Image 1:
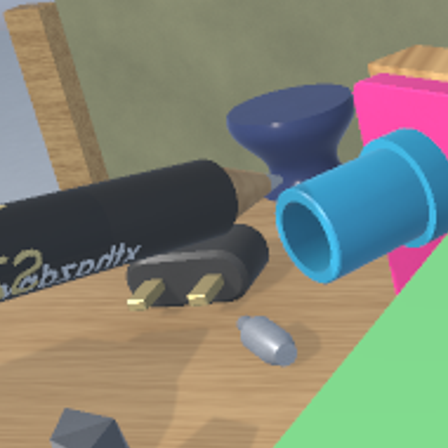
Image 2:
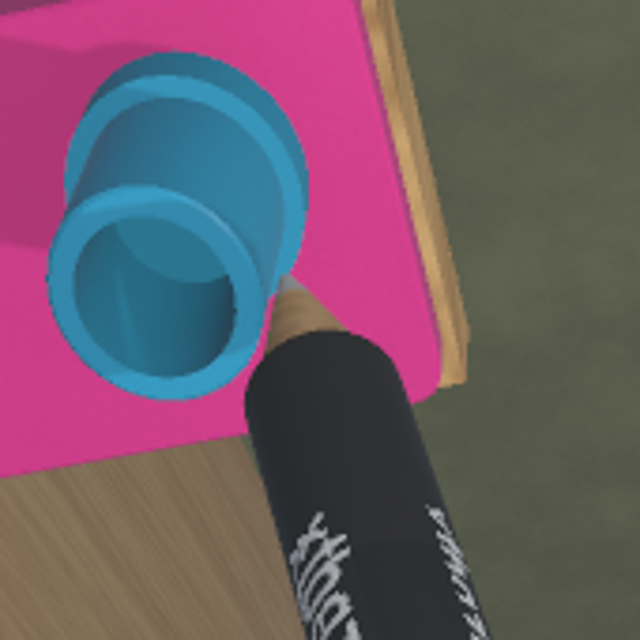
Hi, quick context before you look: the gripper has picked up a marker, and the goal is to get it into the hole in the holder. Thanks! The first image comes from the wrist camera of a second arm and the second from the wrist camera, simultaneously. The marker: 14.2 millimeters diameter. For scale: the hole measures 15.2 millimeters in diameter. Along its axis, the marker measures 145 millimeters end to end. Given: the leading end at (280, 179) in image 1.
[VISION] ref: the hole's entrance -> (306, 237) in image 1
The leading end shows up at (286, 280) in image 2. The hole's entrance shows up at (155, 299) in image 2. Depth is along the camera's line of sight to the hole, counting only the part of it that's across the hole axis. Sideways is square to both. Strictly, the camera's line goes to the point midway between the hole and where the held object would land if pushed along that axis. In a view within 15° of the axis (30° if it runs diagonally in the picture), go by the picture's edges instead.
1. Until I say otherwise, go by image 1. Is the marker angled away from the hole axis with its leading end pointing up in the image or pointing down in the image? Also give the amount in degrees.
Down, 6 deg
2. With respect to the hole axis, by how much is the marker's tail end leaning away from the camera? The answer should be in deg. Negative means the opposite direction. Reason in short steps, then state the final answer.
If it were straight, the marker would be seen about 60° from end-on
It's seen about 44° from end-on
Its tail end leans 60 - 44 = 16° toward the camera, so its leading end points away from the camera
Answer: -16
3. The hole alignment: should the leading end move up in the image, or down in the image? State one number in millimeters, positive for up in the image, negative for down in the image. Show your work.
Leading end at (280, 179), hole at (306, 237)
Gap along the axis ≈ 2.4 mm
Pushed straight in, it lands at (290, 175)
Its miss has a component of 63.3 px up in the image
Scale that way ≈ 5.17 px/mm
Offset = 63.3 / 5.17 = 12.2 mm
Answer: -12.2
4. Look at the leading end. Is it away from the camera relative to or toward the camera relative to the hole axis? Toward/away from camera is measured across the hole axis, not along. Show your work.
Image 1: leading end at (280, 179), hole at (306, 237)
Image 2: leading end at (286, 280), hole at (155, 299)
Let g be the gap along the axis, d the offset away from image 1's camera, and s the offset downward in image 1
s ≈ -12.2 mm
In image 1 it looks -0.5 mm out along the axis: 0.87 g + 0.49 d + 0.01 s = -0.5
In image 2 it looks 10.4 mm across the axis (right is positive): -0.85 d - 0.52 s = 10.4
Solving: g = 2.3 mm, d = -4.8 mm
Answer: Toward
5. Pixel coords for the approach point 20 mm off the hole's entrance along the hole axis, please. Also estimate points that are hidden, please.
(220, 278)
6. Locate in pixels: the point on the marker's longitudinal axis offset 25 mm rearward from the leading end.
(181, 205)
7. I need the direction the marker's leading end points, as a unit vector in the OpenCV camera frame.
[0.51, -0.22, 0.83]
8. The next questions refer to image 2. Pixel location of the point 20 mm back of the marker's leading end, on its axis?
(327, 412)
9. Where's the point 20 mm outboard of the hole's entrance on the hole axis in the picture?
(125, 394)
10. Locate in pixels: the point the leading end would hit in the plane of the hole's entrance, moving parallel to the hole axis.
(288, 270)
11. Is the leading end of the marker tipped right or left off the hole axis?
Left
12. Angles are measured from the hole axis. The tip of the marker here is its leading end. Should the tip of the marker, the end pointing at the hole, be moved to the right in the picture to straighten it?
Yes
